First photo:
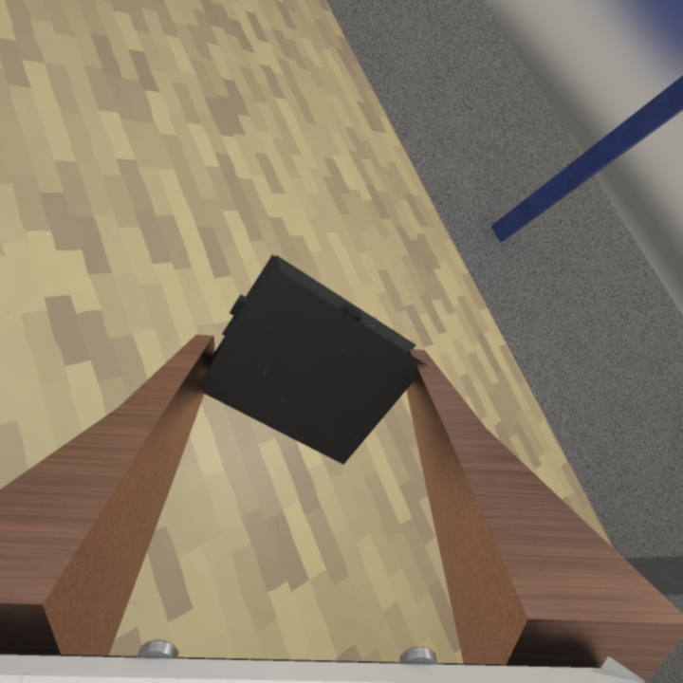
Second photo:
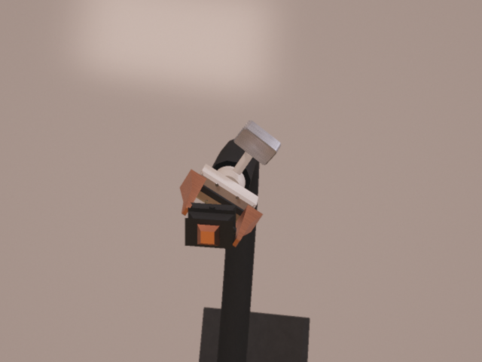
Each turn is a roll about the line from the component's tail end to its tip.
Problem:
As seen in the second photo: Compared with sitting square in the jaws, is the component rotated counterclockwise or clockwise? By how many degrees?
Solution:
29.8° counterclockwise

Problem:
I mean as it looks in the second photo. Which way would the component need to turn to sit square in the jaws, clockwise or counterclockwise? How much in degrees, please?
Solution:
29.8° clockwise

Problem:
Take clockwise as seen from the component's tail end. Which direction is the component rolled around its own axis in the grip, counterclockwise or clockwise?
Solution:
clockwise
